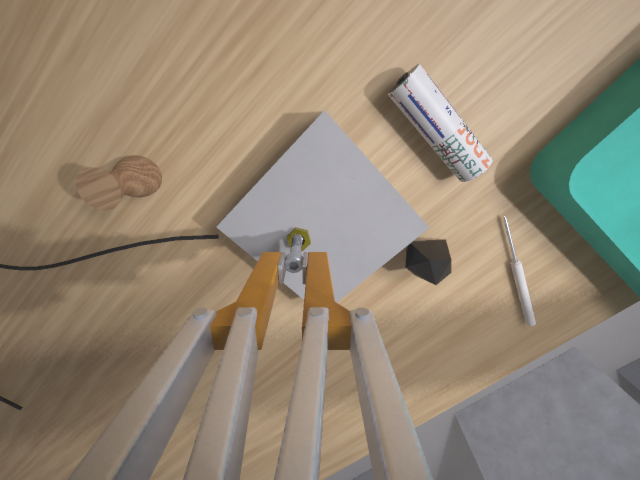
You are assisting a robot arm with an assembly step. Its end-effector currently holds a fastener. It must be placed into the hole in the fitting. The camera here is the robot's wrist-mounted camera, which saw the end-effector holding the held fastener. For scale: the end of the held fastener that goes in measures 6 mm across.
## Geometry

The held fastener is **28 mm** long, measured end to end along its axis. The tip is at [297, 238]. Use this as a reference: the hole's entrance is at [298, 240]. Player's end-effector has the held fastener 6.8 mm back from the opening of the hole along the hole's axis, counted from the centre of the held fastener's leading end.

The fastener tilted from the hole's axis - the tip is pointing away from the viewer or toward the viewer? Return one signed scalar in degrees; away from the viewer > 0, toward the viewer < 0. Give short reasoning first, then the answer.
If it were straight, the fastener would be seen about 23° from end-on
It's seen about 28° from end-on
Its rear end leans 28 - 23 = 5° away from the viewer, so its tip points toward the viewer
Answer: -5
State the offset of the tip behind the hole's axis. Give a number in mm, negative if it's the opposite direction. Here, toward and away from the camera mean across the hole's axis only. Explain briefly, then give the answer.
Tip at [297, 238], hole at [298, 240]
Gap along the axis ≈ 6.8 mm
Pushed straight in, it lands at [298, 234]
Its miss has a component of 6.4 px toward the viewer
Scale that way ≈ 1.54 px/mm
Offset = 6.4 / 1.54 = 4.2 mm
Answer: -4.2
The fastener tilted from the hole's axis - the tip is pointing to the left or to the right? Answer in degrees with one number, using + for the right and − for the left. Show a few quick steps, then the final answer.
Tip at [297, 238]
20 mm back along its center line: [294, 256]
If it were straight, that would be at [294, 253]
The difference has a component of 0.7 px to the right
At about 1.96 px/mm, that's 0.7 / 1.96 = 0.4 mm
Its rear end leans asin(0.4 / 20) = 1° that way, so its tip points to the left
Answer: -1
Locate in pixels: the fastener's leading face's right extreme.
[302, 239]
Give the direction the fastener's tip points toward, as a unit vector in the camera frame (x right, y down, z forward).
[0.00, -0.47, 0.88]
